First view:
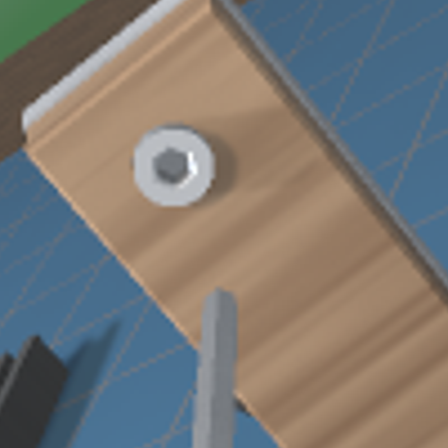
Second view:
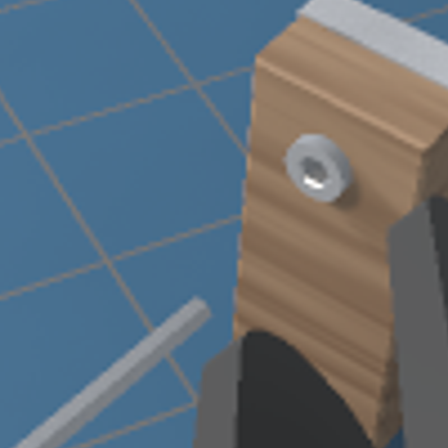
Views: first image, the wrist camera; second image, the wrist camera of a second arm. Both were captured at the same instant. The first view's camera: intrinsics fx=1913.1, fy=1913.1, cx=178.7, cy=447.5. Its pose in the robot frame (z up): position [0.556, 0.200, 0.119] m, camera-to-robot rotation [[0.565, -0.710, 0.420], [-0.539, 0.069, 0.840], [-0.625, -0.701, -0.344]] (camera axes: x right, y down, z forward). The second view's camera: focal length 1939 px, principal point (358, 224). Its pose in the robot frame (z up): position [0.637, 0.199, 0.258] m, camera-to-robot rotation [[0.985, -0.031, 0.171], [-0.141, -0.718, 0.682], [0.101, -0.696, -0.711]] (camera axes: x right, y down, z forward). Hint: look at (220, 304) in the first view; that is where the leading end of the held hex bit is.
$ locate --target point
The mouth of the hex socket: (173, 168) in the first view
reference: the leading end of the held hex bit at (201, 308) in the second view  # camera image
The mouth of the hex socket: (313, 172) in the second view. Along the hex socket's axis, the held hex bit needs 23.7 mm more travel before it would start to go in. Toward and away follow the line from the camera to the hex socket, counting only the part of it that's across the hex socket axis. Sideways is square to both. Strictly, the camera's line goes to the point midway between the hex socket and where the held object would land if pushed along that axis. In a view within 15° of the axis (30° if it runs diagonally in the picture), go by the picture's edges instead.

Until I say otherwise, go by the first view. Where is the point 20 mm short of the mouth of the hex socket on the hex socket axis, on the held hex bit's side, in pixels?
(178, 218)
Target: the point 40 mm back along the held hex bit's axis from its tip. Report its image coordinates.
(213, 443)
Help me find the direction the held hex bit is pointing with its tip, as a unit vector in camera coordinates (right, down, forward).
[0.04, -0.40, 0.92]
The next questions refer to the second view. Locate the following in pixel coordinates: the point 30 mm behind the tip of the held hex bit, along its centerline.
(58, 429)
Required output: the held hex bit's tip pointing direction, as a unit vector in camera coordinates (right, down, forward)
[0.57, -0.50, 0.65]
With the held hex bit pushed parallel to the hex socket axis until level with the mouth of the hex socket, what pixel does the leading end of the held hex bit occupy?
(296, 214)
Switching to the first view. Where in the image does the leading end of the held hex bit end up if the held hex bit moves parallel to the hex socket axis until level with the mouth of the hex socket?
(210, 238)
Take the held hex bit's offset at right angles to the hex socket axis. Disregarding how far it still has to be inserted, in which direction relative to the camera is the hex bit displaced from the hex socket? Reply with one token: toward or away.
away
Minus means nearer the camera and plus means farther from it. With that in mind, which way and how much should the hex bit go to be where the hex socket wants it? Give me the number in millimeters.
-9.6 mm
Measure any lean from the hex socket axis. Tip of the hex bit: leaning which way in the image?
Right
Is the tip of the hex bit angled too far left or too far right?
Too far right
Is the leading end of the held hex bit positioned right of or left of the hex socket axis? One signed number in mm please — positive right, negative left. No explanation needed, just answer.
3.5
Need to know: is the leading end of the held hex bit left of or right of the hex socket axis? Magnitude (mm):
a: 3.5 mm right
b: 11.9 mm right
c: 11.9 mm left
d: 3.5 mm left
a
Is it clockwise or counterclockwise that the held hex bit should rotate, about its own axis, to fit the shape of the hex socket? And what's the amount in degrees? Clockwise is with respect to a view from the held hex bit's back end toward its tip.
Can't tell exactly from this view: somewhere between 13° clockwise and 19° counterclockwise. I'd look again from closer, or from another side.
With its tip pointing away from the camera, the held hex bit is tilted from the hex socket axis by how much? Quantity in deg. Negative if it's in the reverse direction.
2
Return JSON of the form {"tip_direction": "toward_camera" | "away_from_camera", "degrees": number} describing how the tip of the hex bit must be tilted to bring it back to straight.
{"tip_direction": "toward_camera", "degrees": 2}
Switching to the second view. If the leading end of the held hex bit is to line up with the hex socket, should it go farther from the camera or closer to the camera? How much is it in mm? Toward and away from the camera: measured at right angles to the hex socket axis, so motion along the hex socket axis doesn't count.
closer, 9.9 mm
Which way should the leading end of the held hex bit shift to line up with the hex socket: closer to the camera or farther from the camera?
closer
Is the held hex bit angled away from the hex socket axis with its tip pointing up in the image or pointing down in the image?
down
